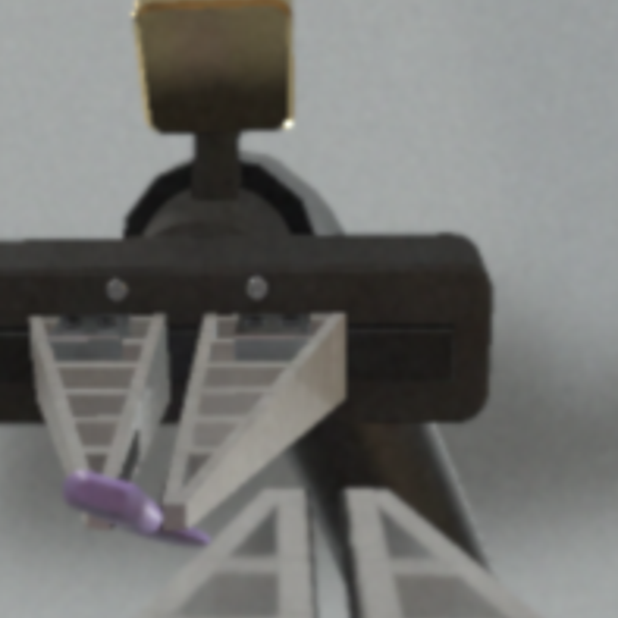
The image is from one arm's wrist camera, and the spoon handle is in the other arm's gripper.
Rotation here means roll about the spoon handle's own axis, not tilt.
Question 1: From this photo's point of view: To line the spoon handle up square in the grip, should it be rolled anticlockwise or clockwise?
Anticlockwise
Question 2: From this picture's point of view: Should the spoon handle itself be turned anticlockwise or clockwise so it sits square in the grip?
Anticlockwise
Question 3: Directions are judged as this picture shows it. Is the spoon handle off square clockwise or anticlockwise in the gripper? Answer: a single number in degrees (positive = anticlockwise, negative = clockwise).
-16
